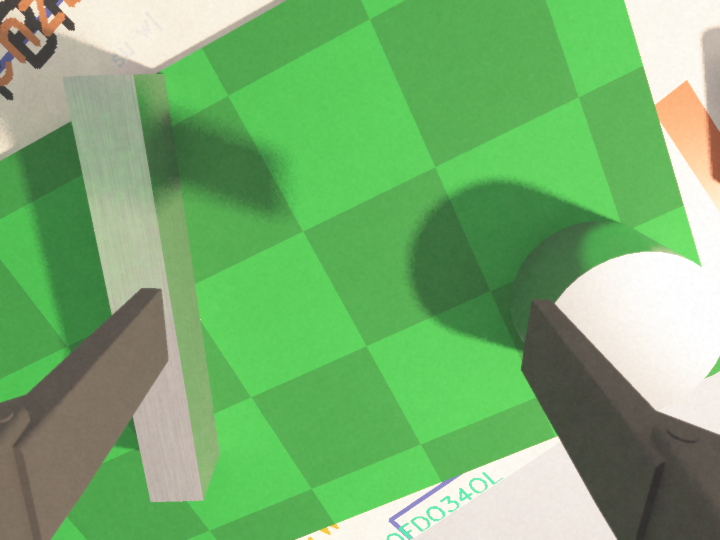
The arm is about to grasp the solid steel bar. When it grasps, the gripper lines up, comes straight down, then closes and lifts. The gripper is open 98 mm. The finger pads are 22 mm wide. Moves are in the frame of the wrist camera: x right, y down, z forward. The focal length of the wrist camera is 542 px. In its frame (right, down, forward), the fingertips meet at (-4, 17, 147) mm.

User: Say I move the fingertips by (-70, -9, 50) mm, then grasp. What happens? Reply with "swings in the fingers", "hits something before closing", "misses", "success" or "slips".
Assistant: success
